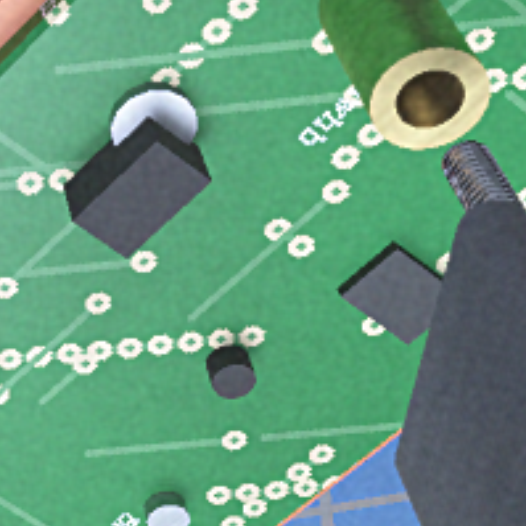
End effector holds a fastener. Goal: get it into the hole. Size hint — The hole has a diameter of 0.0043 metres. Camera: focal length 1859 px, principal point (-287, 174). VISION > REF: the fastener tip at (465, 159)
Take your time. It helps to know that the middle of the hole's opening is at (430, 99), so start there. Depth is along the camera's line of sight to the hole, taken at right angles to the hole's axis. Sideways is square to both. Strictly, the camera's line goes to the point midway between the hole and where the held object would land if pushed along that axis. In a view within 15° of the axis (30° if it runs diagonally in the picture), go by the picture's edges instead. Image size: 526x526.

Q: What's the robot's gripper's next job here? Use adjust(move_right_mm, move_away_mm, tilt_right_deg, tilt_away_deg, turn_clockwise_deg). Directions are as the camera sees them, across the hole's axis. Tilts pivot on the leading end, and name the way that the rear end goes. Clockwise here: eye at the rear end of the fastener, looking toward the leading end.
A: adjust(0.0, -0.1, 0, 0, 0)
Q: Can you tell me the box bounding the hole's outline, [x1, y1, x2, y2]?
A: [395, 69, 465, 128]
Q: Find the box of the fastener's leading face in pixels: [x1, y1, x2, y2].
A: [439, 138, 491, 180]
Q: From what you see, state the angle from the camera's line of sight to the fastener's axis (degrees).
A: 38 degrees
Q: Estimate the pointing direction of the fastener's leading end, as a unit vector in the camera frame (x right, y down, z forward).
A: [0.02, -0.54, 0.84]
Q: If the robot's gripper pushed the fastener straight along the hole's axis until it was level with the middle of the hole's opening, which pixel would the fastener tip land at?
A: (430, 100)
